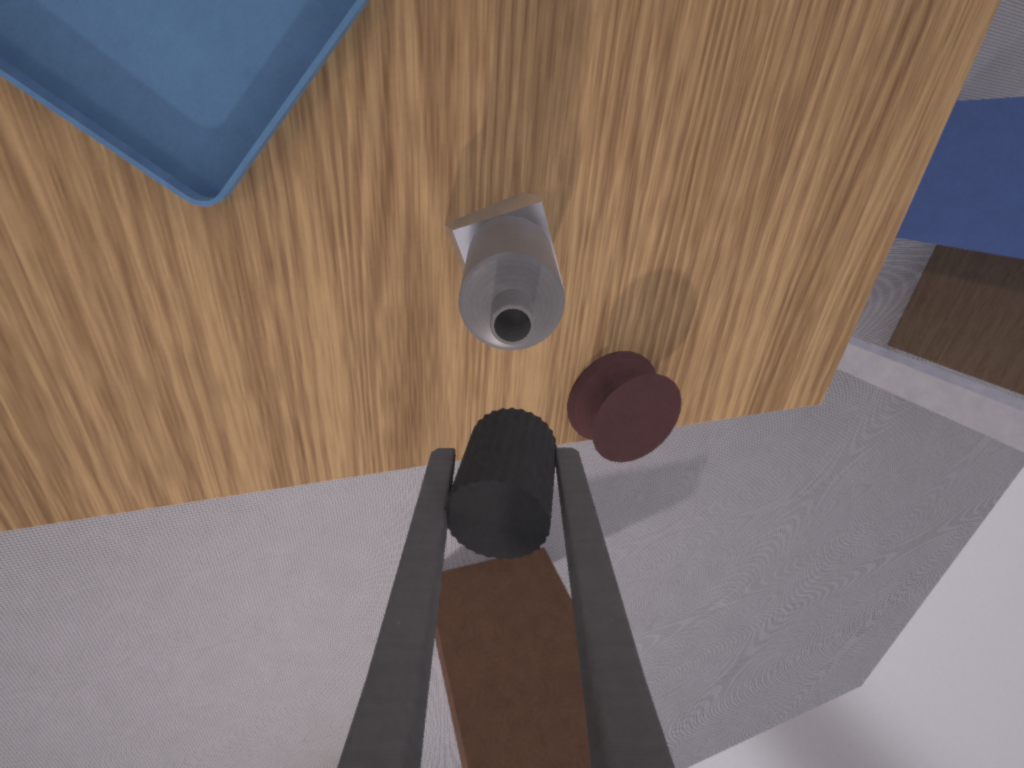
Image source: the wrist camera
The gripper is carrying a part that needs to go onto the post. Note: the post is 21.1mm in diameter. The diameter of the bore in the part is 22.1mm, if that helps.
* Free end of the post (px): (512, 325)
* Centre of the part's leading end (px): (513, 444)
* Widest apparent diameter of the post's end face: 43 px
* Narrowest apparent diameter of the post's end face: 39 px
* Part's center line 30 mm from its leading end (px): (497, 516)
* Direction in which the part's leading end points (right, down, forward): [0.13, -0.48, 0.87]
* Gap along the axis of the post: 85 mm
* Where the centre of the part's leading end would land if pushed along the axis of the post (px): (510, 320)
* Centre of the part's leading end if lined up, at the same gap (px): (516, 450)
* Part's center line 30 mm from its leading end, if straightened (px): (515, 525)
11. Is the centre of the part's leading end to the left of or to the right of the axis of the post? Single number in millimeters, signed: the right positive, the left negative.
-1
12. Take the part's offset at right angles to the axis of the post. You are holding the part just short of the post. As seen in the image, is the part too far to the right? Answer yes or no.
No
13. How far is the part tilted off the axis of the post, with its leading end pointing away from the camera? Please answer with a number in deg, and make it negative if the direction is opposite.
6
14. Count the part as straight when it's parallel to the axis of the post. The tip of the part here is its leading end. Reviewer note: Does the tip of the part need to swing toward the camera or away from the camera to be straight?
The tip needs to swing 6° toward the camera.
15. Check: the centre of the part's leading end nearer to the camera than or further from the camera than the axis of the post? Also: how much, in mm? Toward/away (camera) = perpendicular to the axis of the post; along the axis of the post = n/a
Nearer, 3 mm
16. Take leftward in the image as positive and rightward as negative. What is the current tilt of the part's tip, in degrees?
-8°
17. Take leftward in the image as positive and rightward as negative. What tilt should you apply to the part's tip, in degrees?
8°
